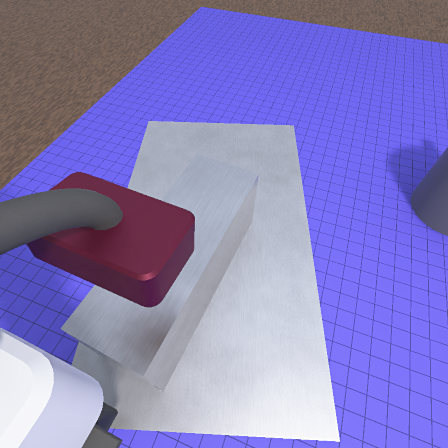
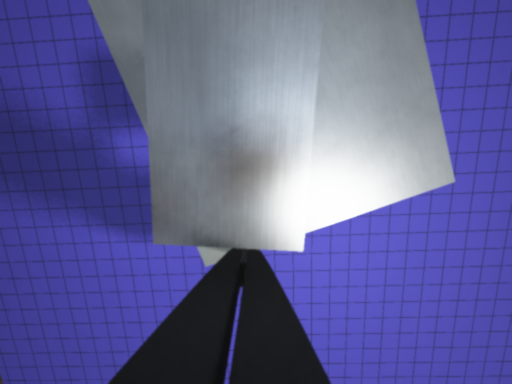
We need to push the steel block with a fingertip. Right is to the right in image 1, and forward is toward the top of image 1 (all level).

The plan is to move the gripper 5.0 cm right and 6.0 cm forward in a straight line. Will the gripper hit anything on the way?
Yes.
